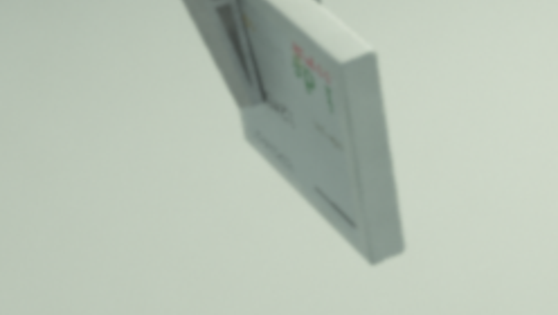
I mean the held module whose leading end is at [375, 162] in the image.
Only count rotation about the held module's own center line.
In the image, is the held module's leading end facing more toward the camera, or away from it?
Toward
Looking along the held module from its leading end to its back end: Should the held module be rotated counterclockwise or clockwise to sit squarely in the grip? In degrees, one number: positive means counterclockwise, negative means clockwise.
-6
